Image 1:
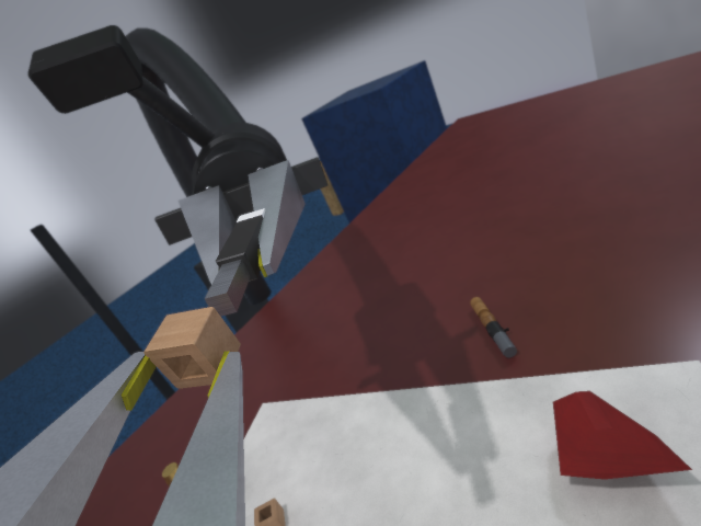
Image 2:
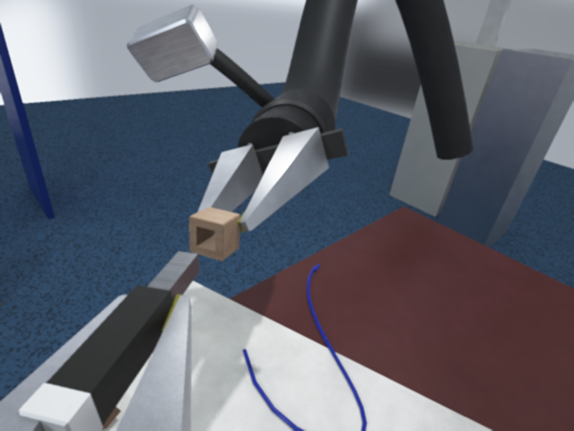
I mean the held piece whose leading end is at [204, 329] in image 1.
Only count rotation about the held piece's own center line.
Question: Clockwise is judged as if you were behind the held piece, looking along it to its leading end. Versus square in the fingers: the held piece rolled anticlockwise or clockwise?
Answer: Anticlockwise
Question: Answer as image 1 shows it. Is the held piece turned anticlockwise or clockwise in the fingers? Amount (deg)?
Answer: 20° anticlockwise
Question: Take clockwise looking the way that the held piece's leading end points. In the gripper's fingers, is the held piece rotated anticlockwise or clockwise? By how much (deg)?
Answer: 20° anticlockwise
